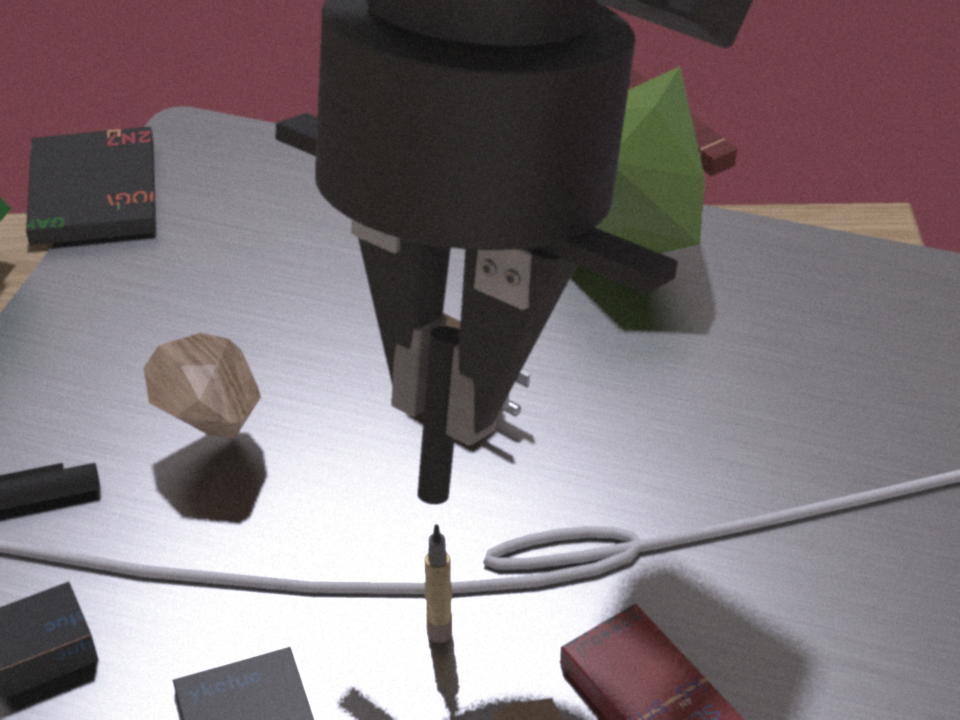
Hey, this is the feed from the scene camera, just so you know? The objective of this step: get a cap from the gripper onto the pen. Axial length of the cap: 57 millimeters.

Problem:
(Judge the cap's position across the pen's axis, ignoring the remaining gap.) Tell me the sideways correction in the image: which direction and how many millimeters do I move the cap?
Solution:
Right, 0.8 mm
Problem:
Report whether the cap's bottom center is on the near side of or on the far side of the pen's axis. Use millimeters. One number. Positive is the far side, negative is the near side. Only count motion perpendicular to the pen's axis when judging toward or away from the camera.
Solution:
-1.4
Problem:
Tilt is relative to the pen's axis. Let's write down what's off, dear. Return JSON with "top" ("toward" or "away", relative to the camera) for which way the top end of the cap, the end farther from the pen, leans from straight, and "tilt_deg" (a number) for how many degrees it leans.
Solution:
{"top": "away", "tilt_deg": 15}
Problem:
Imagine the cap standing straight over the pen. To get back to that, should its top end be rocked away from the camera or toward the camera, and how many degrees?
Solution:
Toward the camera, 15 degrees.
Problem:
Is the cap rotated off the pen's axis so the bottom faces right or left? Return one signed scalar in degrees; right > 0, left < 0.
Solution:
-6
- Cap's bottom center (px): (433, 496)
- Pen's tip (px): (436, 525)
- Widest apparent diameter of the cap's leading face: 33 px
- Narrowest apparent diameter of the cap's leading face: 18 px
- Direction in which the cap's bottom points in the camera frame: [-0.09, 0.87, 0.49]
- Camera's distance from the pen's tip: 50.4 cm
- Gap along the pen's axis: 15.8 mm
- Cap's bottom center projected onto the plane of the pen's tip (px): (434, 529)
